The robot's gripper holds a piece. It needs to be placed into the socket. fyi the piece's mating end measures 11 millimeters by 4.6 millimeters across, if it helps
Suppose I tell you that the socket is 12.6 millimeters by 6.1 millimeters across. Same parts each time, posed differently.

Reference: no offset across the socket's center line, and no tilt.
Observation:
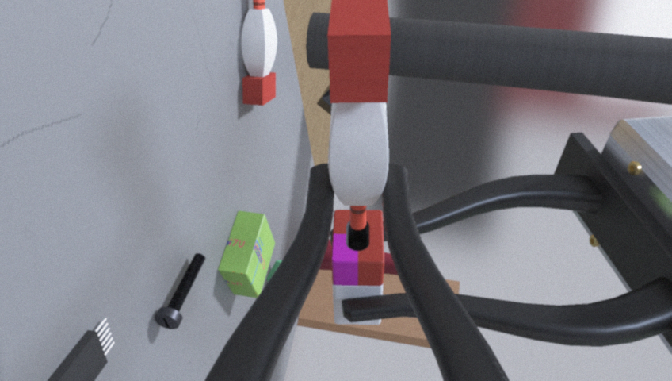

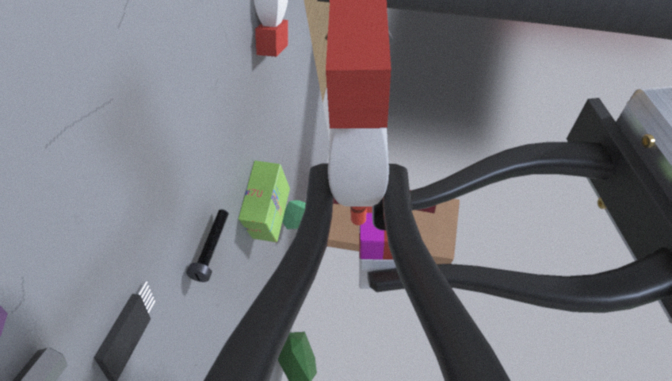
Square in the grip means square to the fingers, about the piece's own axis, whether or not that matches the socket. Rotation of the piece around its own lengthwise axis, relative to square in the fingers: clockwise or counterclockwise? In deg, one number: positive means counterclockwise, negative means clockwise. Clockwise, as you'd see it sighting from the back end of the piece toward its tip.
0
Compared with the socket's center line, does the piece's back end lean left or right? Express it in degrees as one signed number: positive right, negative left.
0

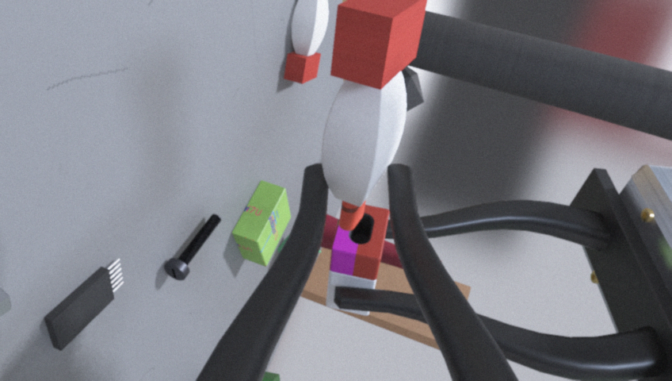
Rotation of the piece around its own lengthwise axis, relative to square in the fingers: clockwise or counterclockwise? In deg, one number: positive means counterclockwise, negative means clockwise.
-23
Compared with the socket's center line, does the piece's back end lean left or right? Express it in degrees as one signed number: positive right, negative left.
1

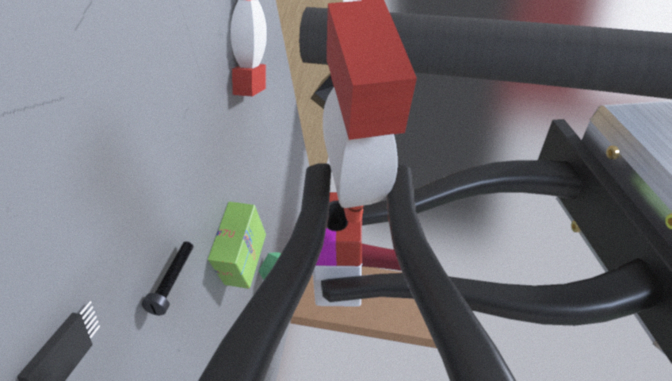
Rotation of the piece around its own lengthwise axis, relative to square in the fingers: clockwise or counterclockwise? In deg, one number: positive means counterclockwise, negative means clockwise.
13
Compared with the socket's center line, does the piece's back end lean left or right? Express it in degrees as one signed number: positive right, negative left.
3

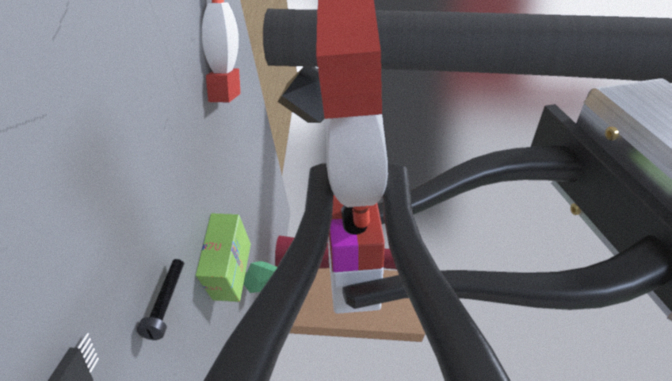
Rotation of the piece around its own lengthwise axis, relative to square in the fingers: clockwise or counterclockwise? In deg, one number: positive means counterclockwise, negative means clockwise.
3
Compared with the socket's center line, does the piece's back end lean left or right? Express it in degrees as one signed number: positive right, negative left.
-3

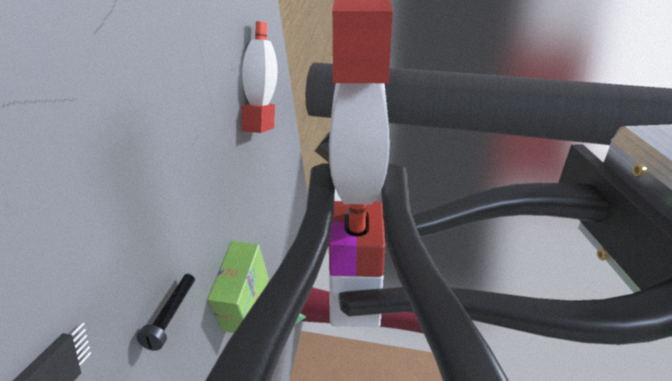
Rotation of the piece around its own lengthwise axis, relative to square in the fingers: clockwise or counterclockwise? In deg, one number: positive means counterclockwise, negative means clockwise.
0
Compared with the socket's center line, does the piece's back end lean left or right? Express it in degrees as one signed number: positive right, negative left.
0

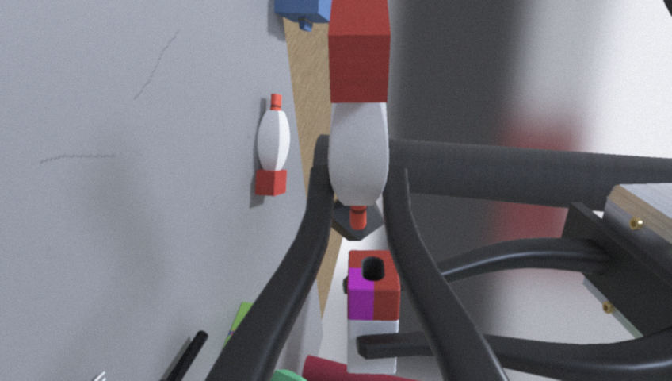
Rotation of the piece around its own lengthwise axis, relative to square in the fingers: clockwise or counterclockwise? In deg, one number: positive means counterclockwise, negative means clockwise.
0
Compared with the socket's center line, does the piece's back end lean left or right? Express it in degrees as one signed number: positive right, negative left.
0
